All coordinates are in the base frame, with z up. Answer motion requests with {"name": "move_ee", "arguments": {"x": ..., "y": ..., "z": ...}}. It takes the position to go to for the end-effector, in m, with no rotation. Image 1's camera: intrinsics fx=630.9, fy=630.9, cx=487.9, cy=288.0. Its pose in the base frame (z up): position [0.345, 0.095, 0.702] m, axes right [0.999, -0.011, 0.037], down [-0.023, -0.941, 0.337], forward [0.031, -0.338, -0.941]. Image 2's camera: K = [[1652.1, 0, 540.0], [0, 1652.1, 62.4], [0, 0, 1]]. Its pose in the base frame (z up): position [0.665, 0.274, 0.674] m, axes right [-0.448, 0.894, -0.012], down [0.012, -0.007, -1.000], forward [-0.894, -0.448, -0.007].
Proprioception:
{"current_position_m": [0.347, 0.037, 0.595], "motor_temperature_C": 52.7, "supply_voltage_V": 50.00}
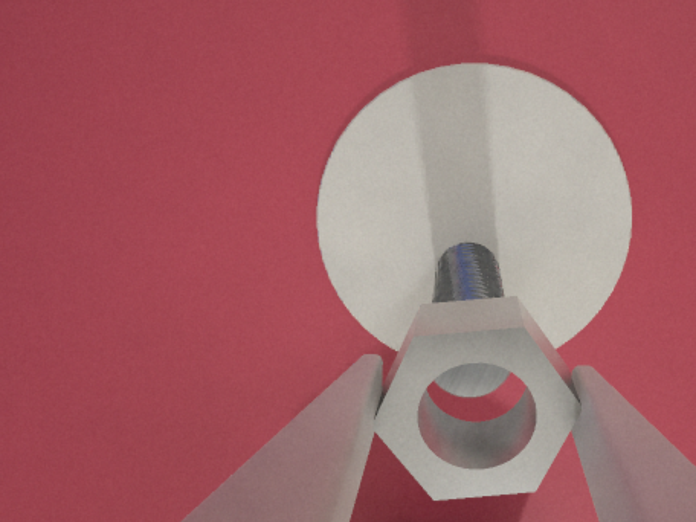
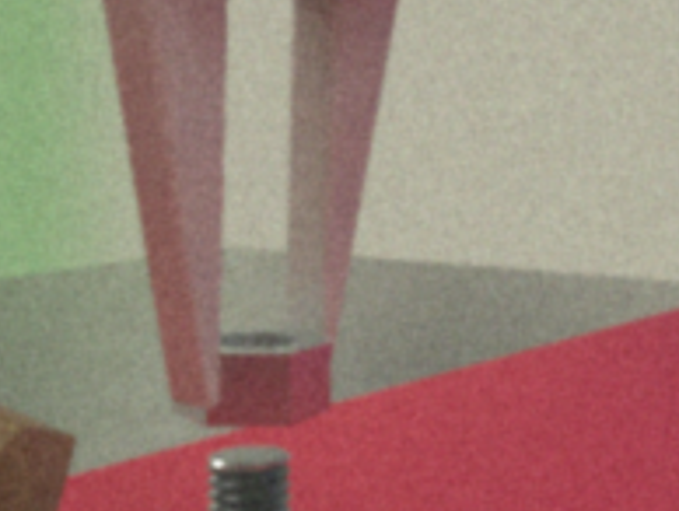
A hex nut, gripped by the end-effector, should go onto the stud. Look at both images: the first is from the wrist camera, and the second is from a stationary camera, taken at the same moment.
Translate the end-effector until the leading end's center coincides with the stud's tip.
{"name": "move_ee", "arguments": {"x": 0.346, "y": 0.035, "z": 0.584}}

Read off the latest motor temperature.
52.7 C
